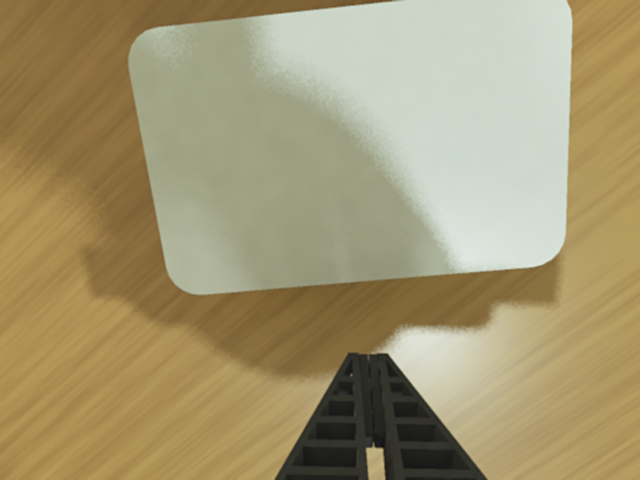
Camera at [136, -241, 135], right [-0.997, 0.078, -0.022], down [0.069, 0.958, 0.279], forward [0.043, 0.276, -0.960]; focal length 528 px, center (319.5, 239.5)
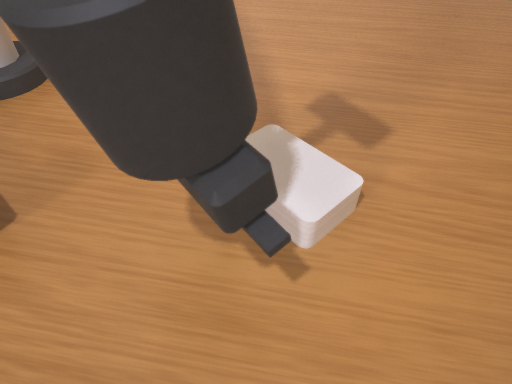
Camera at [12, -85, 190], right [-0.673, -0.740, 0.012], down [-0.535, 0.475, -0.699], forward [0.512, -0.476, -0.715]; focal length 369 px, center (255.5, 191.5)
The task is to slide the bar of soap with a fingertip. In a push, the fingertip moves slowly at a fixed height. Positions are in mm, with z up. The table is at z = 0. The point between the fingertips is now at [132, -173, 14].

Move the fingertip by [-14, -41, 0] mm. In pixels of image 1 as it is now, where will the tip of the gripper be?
[419, 196]

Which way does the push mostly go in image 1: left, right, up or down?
up

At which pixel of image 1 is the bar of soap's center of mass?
[352, 147]

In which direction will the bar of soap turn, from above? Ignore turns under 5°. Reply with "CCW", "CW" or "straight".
CCW
